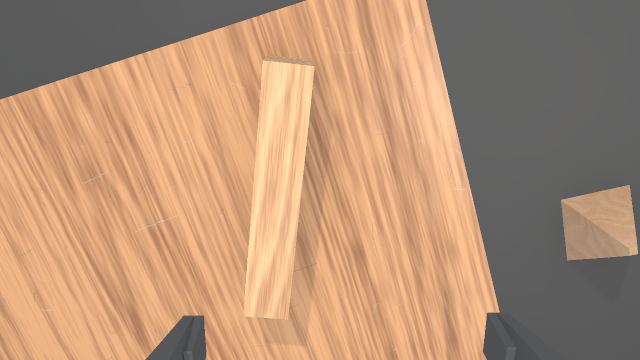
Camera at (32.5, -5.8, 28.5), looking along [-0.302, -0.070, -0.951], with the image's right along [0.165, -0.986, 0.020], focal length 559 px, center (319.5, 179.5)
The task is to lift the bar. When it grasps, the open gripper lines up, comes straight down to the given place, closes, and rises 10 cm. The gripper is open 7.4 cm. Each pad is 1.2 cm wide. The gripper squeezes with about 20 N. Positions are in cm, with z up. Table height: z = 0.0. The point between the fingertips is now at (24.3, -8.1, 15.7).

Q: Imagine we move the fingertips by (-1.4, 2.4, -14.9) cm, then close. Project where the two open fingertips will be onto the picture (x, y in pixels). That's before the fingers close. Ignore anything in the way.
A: (207, 187) and (349, 187)

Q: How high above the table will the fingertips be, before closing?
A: 0.8 cm

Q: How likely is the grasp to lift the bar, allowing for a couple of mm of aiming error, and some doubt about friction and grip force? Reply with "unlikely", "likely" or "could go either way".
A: likely
